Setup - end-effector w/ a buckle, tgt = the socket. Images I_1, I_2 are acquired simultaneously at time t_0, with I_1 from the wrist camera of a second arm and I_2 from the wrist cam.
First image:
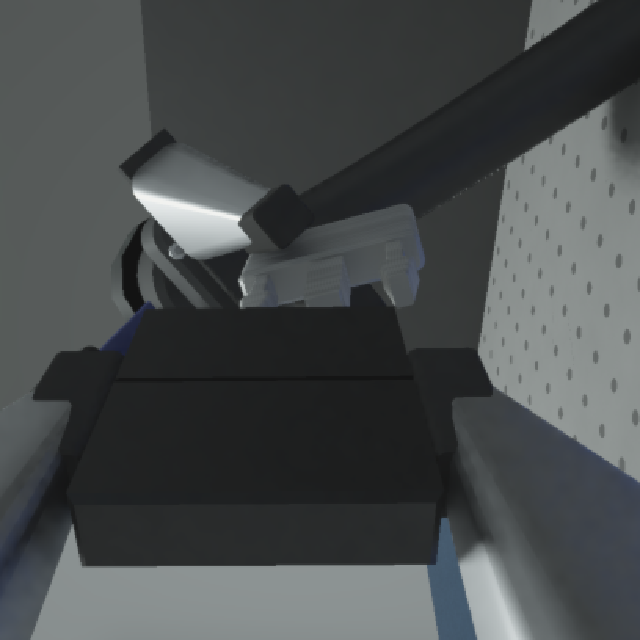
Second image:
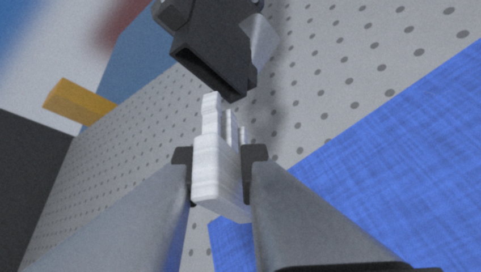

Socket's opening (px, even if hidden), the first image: (270, 337)
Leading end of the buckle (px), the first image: (326, 309)
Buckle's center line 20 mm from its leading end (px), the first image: (330, 273)
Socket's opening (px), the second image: (211, 77)
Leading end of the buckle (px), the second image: (227, 114)
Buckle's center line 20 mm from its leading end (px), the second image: (227, 155)
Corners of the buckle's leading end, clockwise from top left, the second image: (202, 95), (217, 90), (246, 129), (234, 132)
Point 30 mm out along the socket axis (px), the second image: (202, 132)
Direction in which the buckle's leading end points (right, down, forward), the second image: [-0.04, -0.86, 0.51]
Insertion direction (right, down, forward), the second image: [0.06, -0.85, 0.52]
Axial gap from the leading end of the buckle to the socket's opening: 16.4 mm
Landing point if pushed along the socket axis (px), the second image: (229, 86)
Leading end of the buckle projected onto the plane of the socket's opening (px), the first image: (329, 352)
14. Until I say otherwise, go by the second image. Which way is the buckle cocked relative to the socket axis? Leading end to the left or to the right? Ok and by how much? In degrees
6 degrees left
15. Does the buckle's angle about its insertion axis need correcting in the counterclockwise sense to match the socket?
Yes.
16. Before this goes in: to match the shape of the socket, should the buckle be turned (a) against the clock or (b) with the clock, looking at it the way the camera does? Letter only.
a
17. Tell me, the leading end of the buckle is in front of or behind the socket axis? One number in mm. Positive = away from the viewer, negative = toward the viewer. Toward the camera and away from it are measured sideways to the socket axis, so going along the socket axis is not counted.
4.3
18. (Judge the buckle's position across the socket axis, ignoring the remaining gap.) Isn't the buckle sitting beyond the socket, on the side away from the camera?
Yes
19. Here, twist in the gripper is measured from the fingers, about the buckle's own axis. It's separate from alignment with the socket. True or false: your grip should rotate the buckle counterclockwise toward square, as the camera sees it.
False
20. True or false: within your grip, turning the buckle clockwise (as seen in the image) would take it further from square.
False
